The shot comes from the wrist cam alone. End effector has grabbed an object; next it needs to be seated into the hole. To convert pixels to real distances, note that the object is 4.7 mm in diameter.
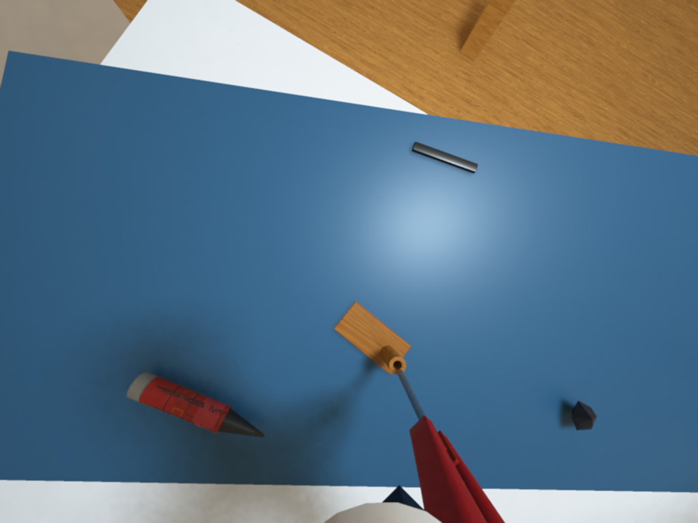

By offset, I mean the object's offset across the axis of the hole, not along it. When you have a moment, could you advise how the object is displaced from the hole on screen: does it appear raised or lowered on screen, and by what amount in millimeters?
Lowered, 3.8 mm
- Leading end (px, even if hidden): (399, 371)
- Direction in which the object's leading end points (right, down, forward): [-0.08, -0.14, 0.99]
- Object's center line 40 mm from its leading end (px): (419, 412)
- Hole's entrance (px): (397, 365)

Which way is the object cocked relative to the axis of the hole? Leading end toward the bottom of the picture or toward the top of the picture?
Up

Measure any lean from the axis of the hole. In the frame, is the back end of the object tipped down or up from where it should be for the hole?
down
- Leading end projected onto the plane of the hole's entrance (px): (399, 370)
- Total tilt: 12 degrees
